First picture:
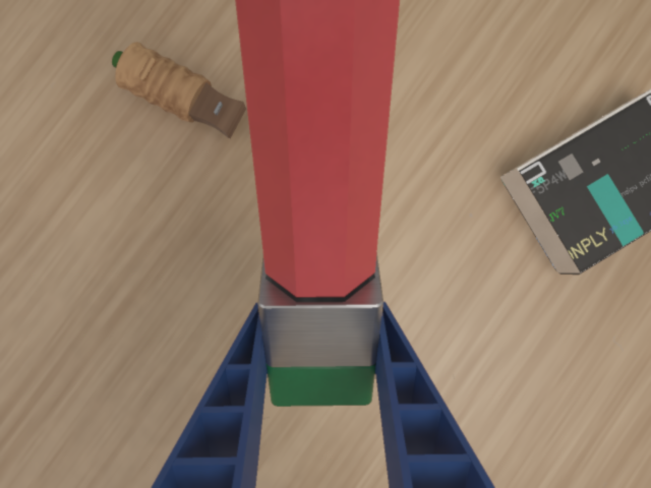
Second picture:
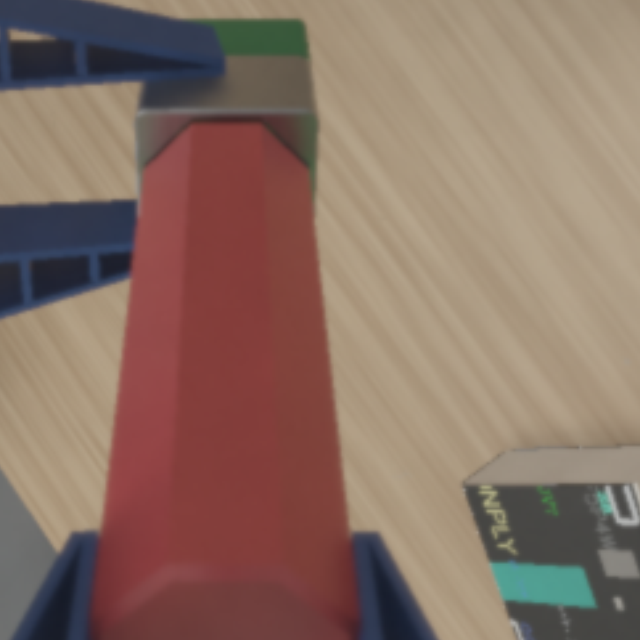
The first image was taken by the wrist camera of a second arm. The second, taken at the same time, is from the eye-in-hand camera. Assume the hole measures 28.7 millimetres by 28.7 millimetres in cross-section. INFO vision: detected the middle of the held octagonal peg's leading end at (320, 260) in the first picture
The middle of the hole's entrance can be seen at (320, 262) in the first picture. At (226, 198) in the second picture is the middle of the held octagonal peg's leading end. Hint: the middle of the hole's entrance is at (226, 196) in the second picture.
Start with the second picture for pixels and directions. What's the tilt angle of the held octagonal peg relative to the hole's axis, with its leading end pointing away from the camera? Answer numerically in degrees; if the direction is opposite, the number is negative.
0
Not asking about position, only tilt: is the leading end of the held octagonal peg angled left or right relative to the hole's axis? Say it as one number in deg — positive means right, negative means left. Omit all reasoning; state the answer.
0
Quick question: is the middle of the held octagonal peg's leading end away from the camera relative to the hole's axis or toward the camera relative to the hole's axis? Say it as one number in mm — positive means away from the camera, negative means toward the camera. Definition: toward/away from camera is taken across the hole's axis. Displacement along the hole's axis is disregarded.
0.0
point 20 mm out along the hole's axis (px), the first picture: (319, 203)
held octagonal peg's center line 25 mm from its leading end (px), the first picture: (319, 183)
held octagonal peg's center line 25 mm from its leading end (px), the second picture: (226, 268)
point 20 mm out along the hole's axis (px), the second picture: (226, 251)
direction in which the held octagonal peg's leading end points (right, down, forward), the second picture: [0.01, -0.59, 0.81]
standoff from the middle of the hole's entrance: 0.8 mm
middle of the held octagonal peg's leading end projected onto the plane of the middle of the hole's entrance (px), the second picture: (226, 196)
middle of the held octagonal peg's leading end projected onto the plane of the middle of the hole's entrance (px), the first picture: (320, 262)
